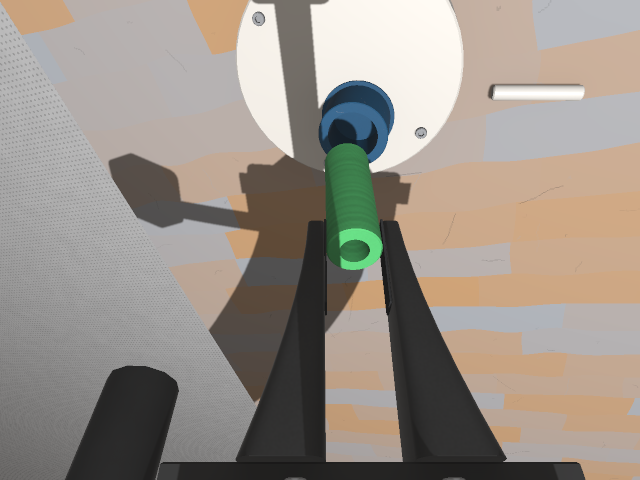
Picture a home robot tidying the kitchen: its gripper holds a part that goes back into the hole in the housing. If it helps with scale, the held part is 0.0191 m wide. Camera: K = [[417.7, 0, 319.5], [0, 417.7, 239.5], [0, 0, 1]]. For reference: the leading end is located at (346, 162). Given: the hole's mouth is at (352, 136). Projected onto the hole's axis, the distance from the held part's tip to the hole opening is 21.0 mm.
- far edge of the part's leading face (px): (341, 180)
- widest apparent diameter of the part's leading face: 43 px
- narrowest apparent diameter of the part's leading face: 37 px
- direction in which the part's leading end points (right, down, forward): [0.00, -0.66, 0.75]
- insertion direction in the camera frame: [0.18, -0.64, 0.75]
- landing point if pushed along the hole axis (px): (352, 140)
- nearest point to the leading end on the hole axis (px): (347, 158)
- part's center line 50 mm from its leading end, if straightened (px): (328, 234)

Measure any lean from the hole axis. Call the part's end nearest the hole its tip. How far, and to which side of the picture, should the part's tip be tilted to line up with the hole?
10.0° to the right

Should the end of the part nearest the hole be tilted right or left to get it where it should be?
right

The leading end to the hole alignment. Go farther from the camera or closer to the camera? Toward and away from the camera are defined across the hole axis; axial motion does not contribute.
closer

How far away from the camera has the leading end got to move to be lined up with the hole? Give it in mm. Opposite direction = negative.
-2.2
